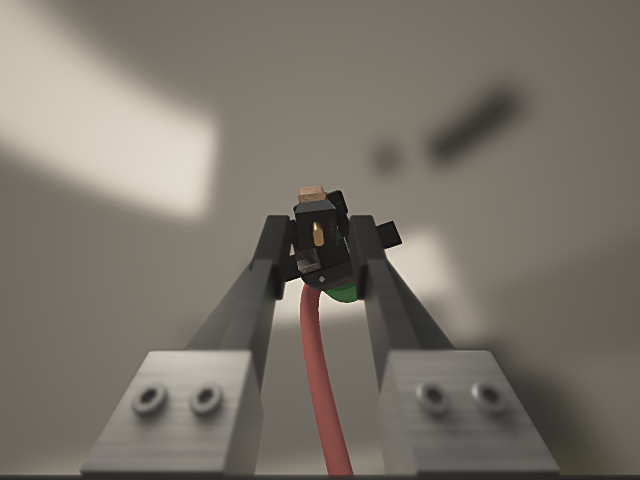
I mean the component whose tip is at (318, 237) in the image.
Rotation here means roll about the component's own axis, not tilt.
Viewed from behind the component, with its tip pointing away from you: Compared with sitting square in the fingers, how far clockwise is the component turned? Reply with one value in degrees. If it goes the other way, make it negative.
-14
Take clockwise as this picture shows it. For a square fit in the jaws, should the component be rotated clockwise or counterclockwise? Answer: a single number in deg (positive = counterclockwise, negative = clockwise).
14
